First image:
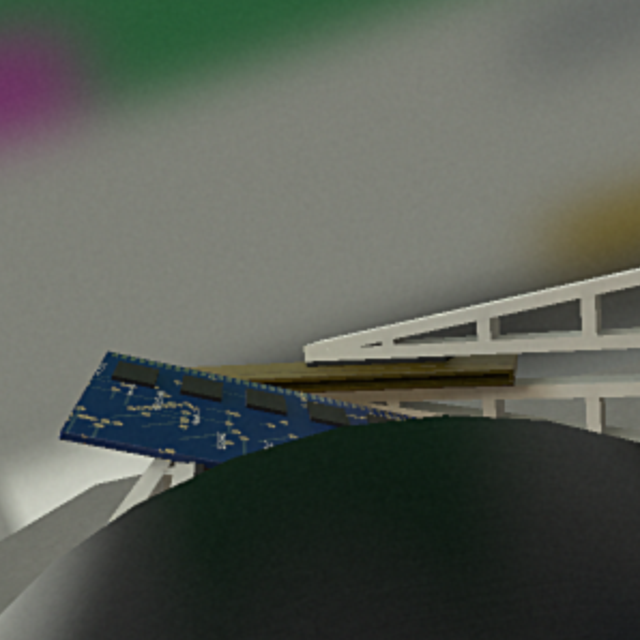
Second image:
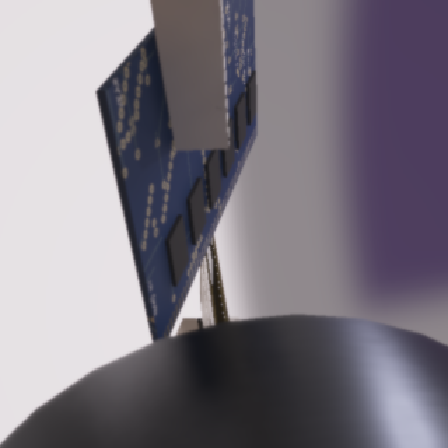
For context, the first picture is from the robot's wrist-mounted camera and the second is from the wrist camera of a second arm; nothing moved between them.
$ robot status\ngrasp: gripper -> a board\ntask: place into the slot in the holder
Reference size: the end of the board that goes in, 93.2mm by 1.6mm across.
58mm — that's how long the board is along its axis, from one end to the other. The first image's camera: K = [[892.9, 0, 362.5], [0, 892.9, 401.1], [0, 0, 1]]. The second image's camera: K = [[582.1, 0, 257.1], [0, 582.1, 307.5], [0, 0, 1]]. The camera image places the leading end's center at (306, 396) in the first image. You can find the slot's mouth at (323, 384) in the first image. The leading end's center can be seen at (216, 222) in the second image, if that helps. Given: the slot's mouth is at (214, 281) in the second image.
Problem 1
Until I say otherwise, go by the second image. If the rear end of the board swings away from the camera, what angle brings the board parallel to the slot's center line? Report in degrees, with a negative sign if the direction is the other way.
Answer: +19
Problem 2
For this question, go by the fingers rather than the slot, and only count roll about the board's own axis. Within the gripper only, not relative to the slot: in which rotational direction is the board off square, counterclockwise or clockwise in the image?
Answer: Clockwise
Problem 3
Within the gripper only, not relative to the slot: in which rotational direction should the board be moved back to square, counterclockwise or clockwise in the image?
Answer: Counterclockwise
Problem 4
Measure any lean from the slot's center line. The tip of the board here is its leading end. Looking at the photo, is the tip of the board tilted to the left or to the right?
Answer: To the right.
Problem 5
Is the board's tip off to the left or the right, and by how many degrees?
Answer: The right, 5°
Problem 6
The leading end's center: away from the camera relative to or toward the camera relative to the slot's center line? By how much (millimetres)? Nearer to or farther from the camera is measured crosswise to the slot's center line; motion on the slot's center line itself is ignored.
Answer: 0.0 mm
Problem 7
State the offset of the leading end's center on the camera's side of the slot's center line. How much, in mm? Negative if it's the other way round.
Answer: 0.0
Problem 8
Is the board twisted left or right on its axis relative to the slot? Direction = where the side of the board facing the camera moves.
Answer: left
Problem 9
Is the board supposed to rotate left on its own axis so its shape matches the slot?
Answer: no
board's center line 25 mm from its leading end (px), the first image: (315, 429)
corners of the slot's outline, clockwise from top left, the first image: (160, 386), (500, 373), (500, 381), (161, 394)
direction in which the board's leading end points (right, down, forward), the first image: [-0.13, -0.29, 0.95]
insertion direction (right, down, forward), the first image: [0.20, -0.20, 0.96]
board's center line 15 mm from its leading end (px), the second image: (212, 173)
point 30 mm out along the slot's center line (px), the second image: (217, 172)
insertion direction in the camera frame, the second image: [-0.05, 0.90, 0.44]
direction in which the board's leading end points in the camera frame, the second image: [0.02, 0.70, 0.71]
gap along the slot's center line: 16.9 mm
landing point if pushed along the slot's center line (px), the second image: (215, 280)
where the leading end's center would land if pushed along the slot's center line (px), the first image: (323, 383)
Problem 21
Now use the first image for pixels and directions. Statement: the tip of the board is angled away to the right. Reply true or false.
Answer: false
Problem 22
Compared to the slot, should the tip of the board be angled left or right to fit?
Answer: Right.
